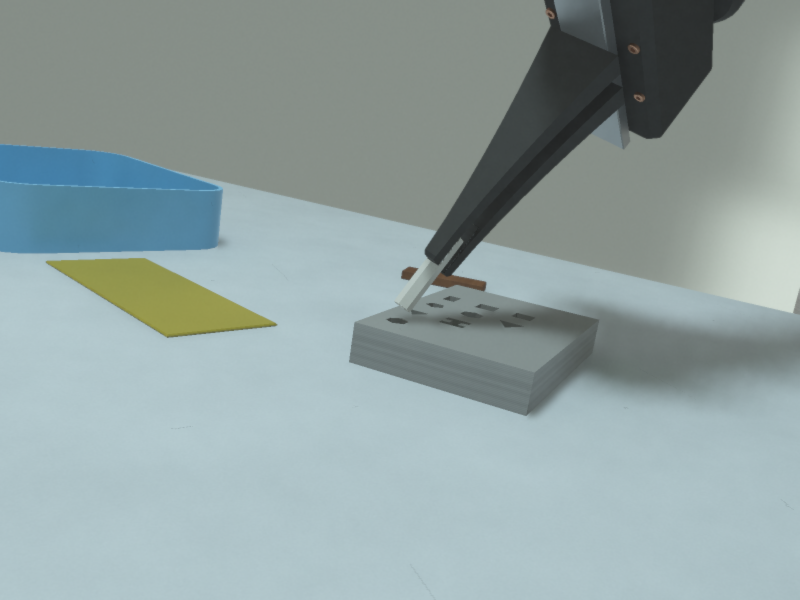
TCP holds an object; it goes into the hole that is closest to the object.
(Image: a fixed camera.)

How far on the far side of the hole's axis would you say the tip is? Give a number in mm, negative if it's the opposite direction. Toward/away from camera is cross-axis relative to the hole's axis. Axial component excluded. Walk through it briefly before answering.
Tip at (401, 307), hole at (397, 320)
Gap along the axis ≈ 5.4 mm
Pushed straight in, it lands at (399, 319)
Its miss has a component of 1.5 px away from the camera
Scale that way ≈ 0.64 px/mm
Offset = 1.5 / 0.64 = 2.3 mm
Final answer: 2.3
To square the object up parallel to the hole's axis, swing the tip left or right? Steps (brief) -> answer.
Tip at (401, 307)
20 mm back along its center line: (430, 268)
If it were straight, that would be at (408, 259)
The difference has a component of 23.5 px right
At about 2.45 px/mm, that's 23.5 / 2.45 = 9.6 mm
Its upper end leans asin(9.6 / 20) = 29° that way, so its tip points left
Final answer: right
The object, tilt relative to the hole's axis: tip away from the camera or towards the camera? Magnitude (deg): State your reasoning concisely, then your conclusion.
If it were straight, the object would be seen about 76° from end-on
It's seen about 94° from end-on
Its upper end leans 94 - 76 = 18° away from the camera, so its tip points towards the camera
Final answer: towards, 18°
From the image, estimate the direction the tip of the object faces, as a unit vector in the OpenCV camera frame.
[-0.61, 0.79, -0.07]
